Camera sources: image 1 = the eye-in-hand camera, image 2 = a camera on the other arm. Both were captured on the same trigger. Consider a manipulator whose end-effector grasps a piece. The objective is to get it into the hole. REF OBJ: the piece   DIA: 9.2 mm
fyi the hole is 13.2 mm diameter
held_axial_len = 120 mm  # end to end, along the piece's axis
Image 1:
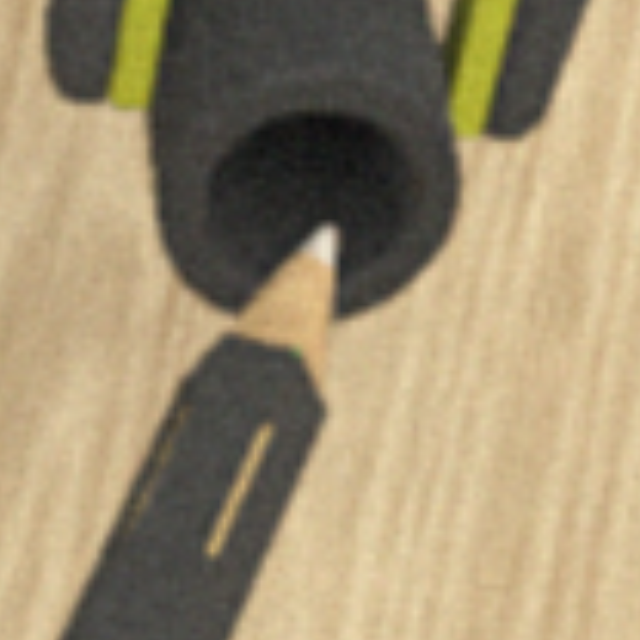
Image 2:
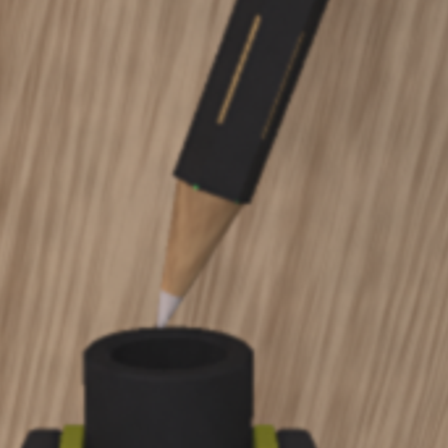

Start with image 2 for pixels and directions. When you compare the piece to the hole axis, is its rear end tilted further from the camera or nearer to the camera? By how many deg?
further, 3 degrees
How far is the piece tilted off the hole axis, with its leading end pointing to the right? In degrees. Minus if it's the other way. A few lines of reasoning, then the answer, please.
Leading end at (160, 326)
30 mm back along its center line: (258, 65)
If it were straight, that would be at (157, 48)
The difference has a component of 100.9 px to the right
At about 9.57 px/mm, that's 100.9 / 9.57 = 10.5 mm
Its rear end leans asin(10.5 / 30) = 20° that way, so its leading end points to the left
Final answer: -20
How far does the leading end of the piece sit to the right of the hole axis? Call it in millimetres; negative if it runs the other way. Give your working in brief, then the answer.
Leading end at (160, 326), hole at (168, 349)
Gap along the axis ≈ 2.8 mm
Pushed straight in, it lands at (160, 350)
Its miss has a component of 8.0 px to the left
Scale that way ≈ 8.9 px/mm
Offset = 8.0 / 8.9 = 0.9 mm
Final answer: -0.9
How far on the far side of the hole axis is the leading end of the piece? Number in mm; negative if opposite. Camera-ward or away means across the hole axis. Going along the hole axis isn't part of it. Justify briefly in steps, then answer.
Image 2: leading end at (160, 326), hole at (168, 349)
Image 1: leading end at (327, 234), hole at (309, 206)
Let g be the gap along the axis, d the offset away from image 2's camera, and s the offset to the right in image 2
s ≈ -0.9 mm
In image 2 it looks 2.6 mm out along the axis: 0.95 g + 0.3 d = 2.6
In image 1 it looks 1.8 mm out along the axis: 0.59 g + 0.76 d - 0.25 s = 1.8
Solving: g = 2.8 mm, d = -0.1 mm
Final answer: -0.1
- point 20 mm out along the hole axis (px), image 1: (340, 413)
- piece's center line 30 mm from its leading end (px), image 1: (188, 542)
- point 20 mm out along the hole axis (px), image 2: (167, 171)
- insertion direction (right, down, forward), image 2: [0.01, 0.93, 0.38]
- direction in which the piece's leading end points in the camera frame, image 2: [-0.35, 0.89, 0.31]
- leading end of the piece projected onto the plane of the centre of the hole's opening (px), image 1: (323, 206)
